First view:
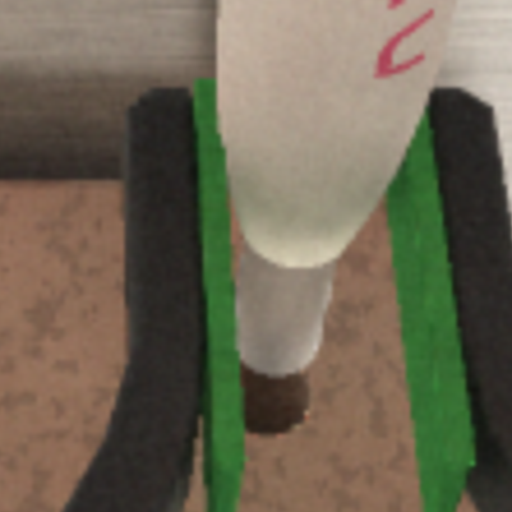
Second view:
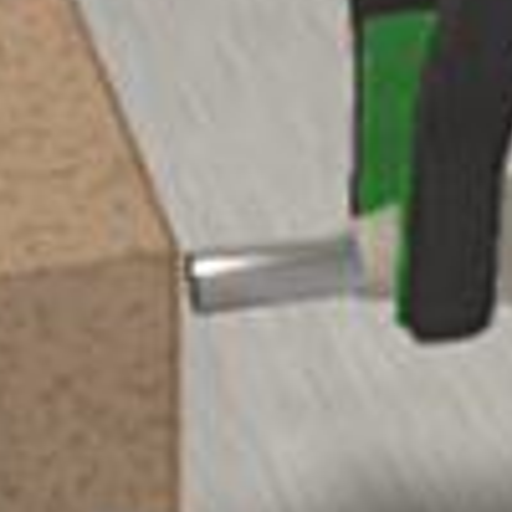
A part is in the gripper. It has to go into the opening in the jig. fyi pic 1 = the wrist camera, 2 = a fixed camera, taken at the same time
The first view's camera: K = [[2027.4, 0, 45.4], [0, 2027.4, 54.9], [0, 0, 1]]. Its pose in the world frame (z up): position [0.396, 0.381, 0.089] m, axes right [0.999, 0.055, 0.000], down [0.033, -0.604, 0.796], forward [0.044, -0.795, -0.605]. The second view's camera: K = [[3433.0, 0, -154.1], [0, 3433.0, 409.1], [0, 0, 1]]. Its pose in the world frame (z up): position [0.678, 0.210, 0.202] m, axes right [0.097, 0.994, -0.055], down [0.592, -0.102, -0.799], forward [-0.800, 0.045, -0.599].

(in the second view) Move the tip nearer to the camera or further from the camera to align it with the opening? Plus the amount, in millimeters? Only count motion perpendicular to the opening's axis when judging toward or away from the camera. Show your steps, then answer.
The second view: tip at [191, 282], opening at [141, 271]
The first view: tip at [274, 337], opening at [264, 392]
Let g be the gap along the axis, d the offset away from the second view's camera, and s the offset downward in the second view
s ≈ 1.7 mm
In the second view it looks 4.5 mm out along the axis: 0.98 g - 0.18 d = 4.5
In the first view it looks 0.0 mm across the axis (right is positive): -0.92 d + 0.38 s = 0.0
Solving: g = 4.7 mm, d = 0.7 mm
Answer: Nearer, 0.7 mm
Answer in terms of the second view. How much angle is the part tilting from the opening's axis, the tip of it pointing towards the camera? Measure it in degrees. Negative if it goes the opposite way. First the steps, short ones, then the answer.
Tip at [191, 282]
10 mm back along its center line: [296, 268]
If it were straight, that would be at [296, 268]
The difference has a component of 0.0 px further from the camera
At about 2.38 px/mm, that's 0.0 / 2.38 = 0.0 mm
Its tail end leans asin(0.0 / 10) = 0° that way
Answer: 0
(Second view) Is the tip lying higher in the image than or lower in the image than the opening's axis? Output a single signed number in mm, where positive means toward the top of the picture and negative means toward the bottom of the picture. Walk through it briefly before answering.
Tip at [191, 282], opening at [141, 271]
Gap along the axis ≈ 4.7 mm
Pushed straight in, it lands at [142, 289]
Its miss has a component of 18.2 px toward the bottom of the picture
Scale that way ≈ 10.76 px/mm
Offset = 18.2 / 10.76 = 1.7 mm
Answer: -1.7
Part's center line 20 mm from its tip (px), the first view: [303, 179]
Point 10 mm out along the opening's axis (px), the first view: [277, 322]
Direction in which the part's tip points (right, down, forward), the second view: [-0.99, 0.14, -0.09]
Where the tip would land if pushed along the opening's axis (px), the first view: [268, 369]
